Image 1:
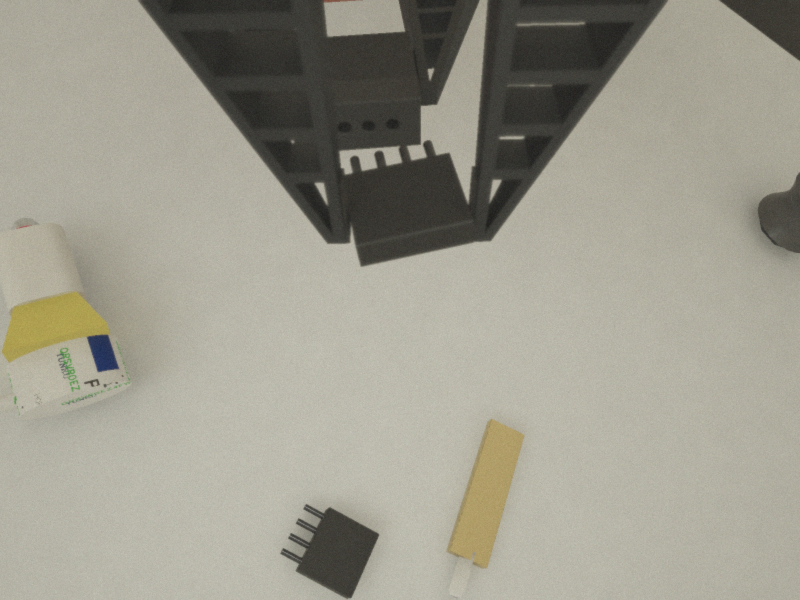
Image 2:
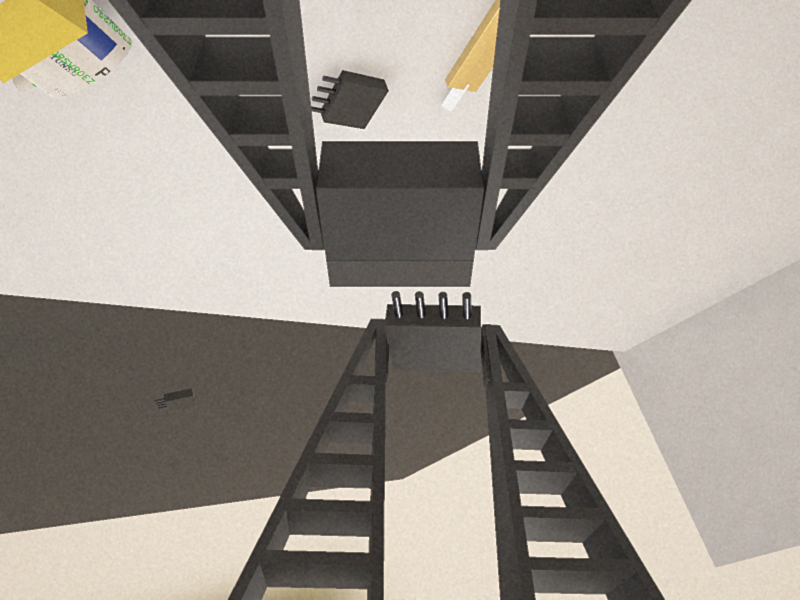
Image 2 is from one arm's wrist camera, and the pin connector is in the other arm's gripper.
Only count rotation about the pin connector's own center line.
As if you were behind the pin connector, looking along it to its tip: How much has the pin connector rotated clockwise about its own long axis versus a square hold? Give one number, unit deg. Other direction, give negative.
-5.4
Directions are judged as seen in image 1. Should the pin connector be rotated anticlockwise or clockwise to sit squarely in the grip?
clockwise
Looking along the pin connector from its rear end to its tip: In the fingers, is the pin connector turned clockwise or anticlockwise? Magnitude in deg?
5.4 degrees anticlockwise
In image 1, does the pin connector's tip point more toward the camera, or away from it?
away
